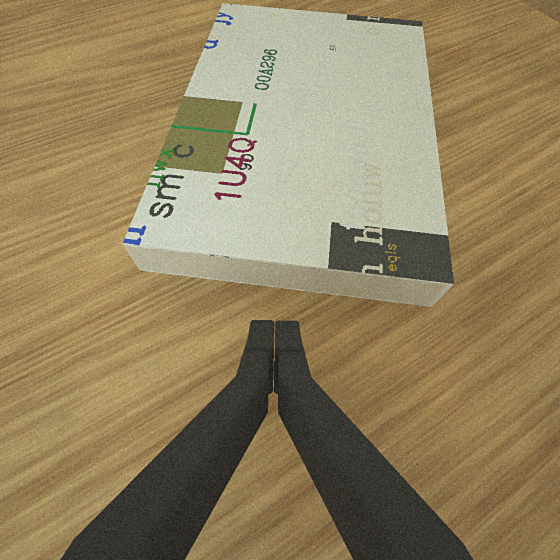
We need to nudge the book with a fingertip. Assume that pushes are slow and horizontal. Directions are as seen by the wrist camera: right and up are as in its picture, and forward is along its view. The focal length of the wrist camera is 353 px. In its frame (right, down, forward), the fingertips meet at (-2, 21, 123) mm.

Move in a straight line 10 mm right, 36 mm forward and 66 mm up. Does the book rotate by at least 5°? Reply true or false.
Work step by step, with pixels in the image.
The push goes from (274, 341) to (297, 180).
In the image, it goes mostly up.
The center of mass is at (305, 123). Projected to the push's height, it's at (306, 115).
The push's line passes through the center of mass.
Pushing up, through the center of mass, slides it with almost no turn.
Answer: false

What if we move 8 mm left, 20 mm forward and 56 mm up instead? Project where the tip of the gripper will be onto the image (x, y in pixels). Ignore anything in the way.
(255, 194)
